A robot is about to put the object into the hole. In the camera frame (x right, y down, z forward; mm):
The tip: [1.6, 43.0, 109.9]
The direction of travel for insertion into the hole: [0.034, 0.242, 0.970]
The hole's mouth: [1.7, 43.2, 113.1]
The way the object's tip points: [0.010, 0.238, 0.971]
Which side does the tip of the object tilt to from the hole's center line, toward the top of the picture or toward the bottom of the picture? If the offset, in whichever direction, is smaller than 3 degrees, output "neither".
neither

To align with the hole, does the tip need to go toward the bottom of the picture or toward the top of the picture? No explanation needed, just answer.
up

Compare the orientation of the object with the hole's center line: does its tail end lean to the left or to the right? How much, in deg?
1 degree right
